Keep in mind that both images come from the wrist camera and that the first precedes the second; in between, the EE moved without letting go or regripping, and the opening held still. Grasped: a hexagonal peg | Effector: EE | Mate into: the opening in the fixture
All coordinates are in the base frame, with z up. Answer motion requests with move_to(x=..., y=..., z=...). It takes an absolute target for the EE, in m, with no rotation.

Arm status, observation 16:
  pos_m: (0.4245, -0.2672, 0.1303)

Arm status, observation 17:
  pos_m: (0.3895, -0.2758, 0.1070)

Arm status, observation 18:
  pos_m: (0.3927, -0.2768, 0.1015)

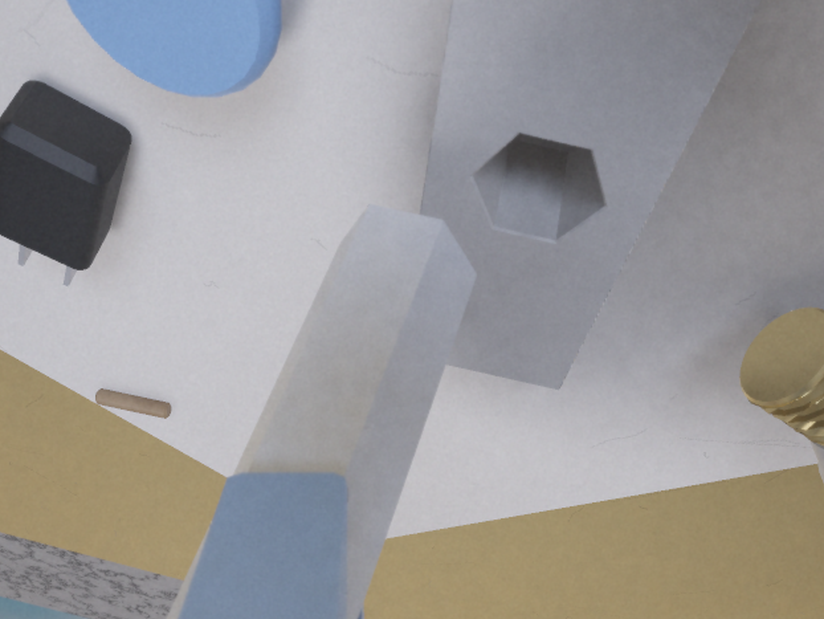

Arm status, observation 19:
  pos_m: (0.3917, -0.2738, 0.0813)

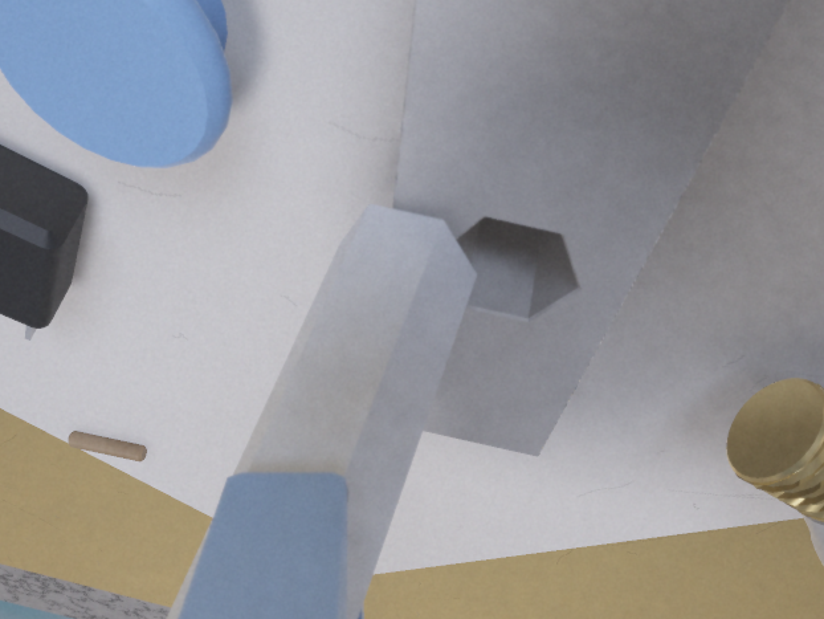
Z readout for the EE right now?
0.0813

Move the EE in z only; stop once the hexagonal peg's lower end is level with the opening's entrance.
move_to(x=0.3917, y=-0.2738, z=0.0798)

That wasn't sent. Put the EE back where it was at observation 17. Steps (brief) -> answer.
Now at (0.3917, -0.2738, 0.0813)
Move by (-0.0022, -0.0020, 0.0257)
x: 0.3917 - 0.0022 = 0.3895
y: -0.2738 - 0.0020 = -0.2758
z: 0.0813 + 0.0257 = 0.1070
Answer: move_to(x=0.3895, y=-0.2758, z=0.1070)

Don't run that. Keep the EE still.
move_to(x=0.3917, y=-0.2738, z=0.0813)
